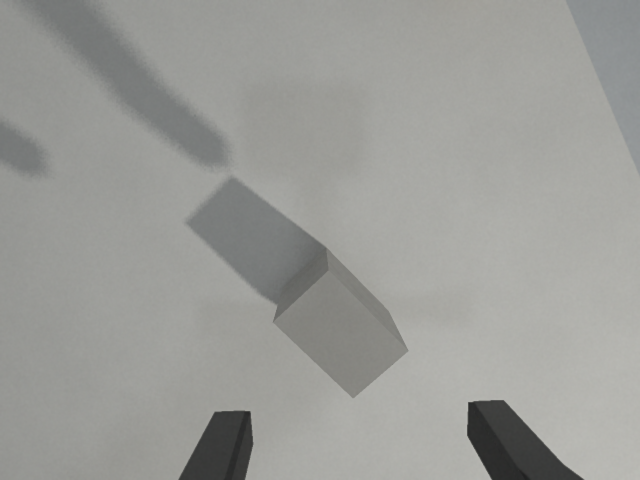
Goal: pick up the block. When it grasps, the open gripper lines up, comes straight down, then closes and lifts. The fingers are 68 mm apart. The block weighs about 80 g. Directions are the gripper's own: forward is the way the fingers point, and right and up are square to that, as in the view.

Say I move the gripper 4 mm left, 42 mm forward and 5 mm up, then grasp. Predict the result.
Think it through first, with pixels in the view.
Open fingertips: [258, 350] and [418, 344]
Their height above the table: 59 mm
Way in: clear.
Between the pads: nothing. They close 10 mm short of it.
Answer: The fingers miss it, and close on air.

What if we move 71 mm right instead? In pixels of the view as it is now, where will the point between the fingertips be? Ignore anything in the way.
[583, 413]

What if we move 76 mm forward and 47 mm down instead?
[345, 405]

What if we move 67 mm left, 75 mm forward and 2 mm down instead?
[213, 333]

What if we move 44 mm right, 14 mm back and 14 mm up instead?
[524, 403]

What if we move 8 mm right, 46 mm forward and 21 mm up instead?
[365, 306]

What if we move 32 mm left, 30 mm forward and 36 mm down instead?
[276, 453]

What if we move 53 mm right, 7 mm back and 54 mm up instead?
[554, 256]
